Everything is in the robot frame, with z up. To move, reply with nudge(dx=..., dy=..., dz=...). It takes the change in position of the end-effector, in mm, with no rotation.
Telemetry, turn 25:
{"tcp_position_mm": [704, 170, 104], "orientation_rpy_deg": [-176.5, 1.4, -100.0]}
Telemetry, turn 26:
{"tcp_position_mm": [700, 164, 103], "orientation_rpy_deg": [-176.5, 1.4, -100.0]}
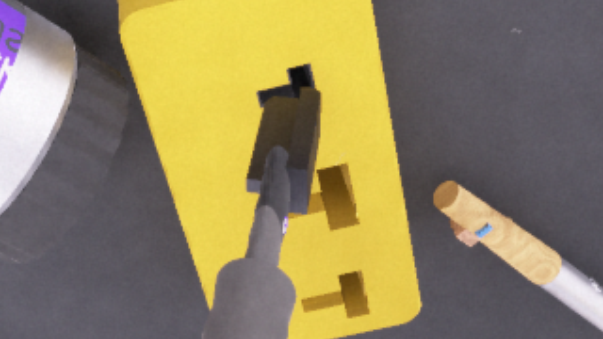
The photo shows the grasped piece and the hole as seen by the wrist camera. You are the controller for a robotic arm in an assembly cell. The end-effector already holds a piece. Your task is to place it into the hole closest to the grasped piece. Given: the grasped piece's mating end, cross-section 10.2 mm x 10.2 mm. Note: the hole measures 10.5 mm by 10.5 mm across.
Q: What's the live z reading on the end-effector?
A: 103 mm
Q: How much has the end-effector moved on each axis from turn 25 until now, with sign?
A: [-4, -6, -1]
